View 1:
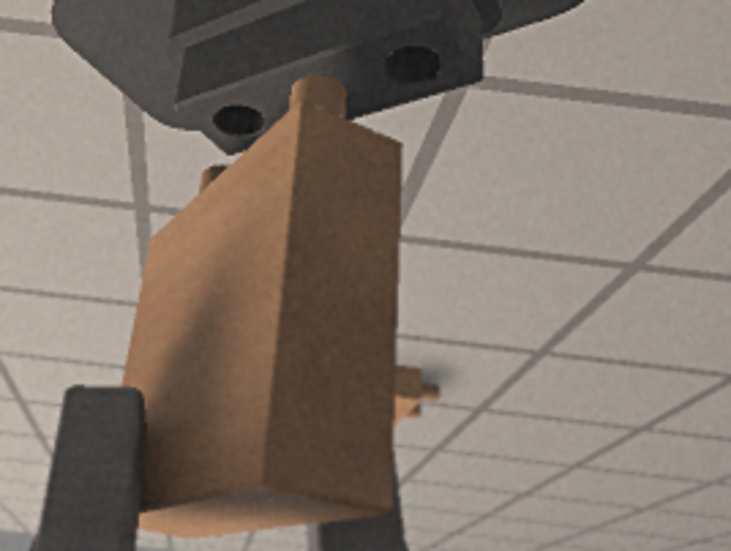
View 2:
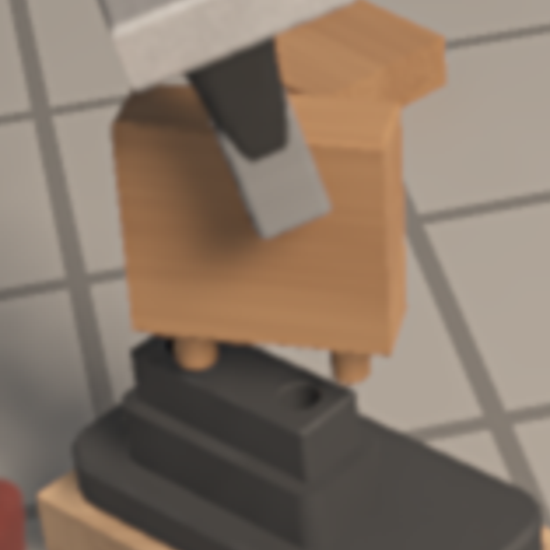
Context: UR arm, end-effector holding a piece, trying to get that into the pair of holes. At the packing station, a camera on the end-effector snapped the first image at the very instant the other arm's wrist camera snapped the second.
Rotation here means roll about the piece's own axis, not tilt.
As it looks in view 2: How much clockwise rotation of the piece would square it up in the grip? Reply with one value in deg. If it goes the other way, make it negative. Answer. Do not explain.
-26.4

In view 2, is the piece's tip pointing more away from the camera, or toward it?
Away

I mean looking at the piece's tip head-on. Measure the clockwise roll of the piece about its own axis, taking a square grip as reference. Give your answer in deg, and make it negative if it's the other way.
-26.4

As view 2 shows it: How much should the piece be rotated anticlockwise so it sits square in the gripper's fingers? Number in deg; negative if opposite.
26.4

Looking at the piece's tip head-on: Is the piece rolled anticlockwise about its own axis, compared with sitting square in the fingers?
Yes
